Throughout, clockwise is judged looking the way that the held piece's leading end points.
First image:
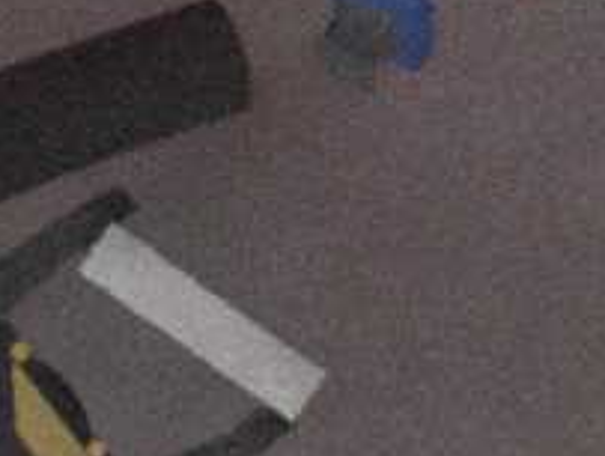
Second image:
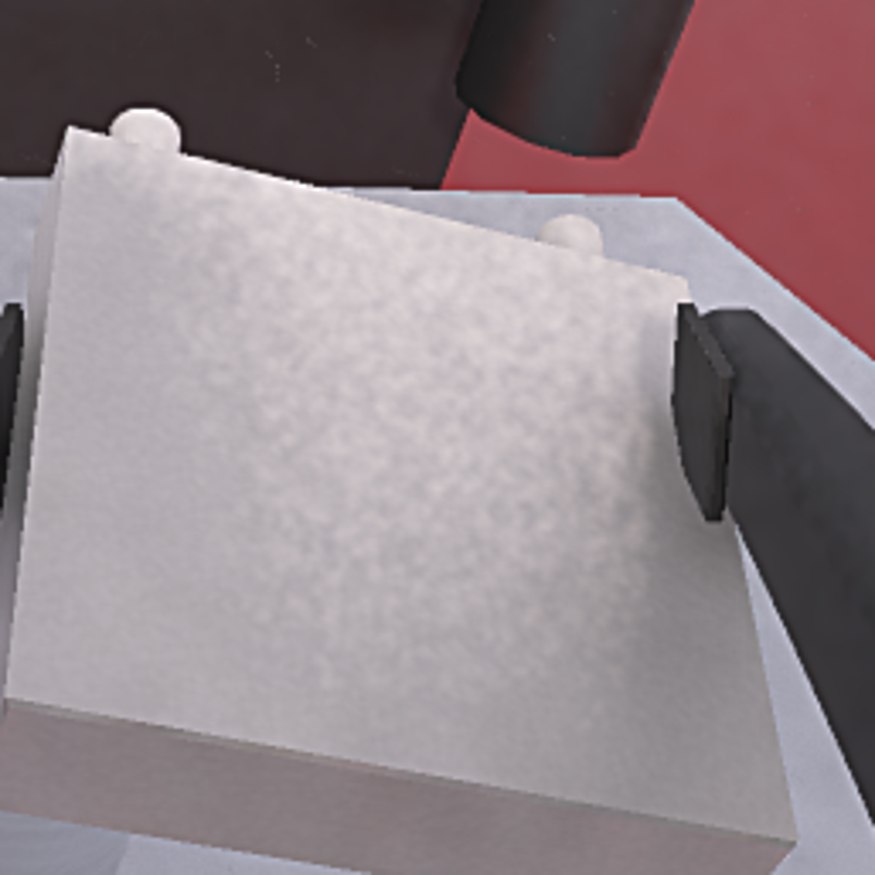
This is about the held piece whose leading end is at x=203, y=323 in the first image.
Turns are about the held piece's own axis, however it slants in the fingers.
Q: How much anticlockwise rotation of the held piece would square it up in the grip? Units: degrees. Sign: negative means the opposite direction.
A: 18
